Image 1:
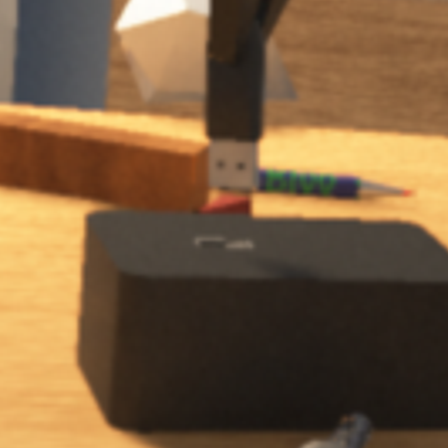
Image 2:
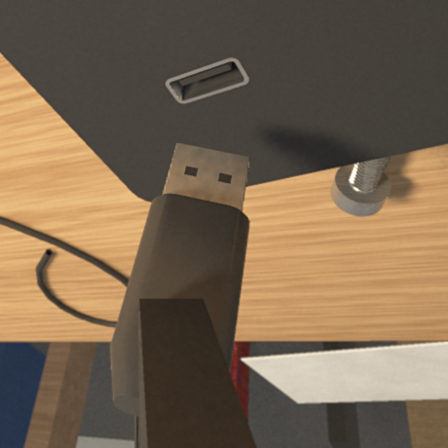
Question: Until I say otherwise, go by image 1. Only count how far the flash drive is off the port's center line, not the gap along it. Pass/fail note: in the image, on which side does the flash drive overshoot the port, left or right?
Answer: Right
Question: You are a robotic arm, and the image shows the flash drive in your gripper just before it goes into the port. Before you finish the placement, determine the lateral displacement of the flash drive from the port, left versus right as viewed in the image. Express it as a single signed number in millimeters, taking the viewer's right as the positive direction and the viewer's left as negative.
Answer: +1 mm
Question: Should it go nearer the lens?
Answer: No
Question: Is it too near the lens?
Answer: Yes
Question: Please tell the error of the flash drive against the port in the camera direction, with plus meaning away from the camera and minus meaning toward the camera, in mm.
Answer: -3 mm
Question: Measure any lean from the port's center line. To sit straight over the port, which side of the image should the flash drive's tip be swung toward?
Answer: Left
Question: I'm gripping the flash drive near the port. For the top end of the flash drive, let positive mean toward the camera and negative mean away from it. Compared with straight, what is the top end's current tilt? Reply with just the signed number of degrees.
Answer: -5
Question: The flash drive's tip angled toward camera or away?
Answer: toward
